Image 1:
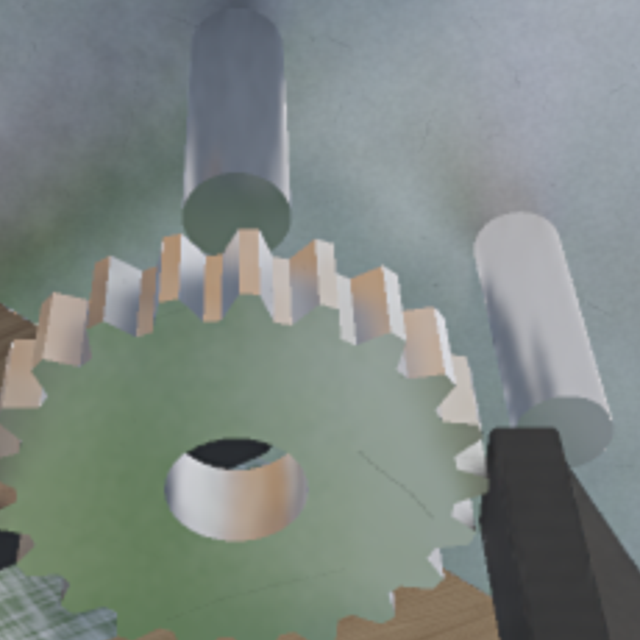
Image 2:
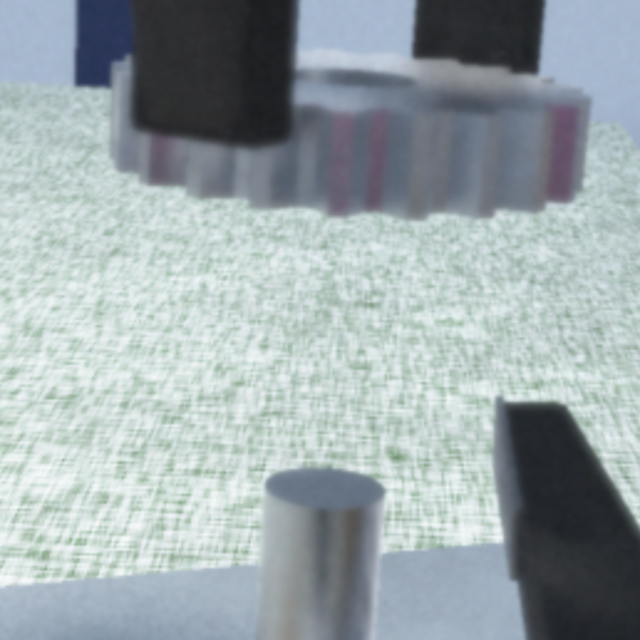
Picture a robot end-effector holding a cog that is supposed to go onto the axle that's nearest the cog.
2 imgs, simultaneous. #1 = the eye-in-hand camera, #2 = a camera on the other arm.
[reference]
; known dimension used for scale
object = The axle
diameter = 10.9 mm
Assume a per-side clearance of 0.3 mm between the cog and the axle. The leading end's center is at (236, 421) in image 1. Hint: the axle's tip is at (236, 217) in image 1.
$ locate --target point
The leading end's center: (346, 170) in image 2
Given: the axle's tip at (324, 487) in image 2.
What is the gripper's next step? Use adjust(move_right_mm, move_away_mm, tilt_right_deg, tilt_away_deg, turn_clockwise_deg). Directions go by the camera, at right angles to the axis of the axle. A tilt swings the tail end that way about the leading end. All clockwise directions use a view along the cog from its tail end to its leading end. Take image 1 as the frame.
adjust(0.0, 0.0, 0, 0, 0)
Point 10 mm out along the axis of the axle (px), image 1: (236, 280)
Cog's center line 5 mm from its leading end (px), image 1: (236, 464)
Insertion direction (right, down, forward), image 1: [0.00, -0.52, 0.85]
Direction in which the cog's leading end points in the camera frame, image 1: [0.00, -0.52, 0.85]
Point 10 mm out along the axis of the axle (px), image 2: (331, 380)
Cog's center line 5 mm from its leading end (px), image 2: (349, 111)
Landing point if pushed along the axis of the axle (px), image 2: (324, 487)
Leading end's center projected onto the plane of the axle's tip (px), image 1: (236, 217)
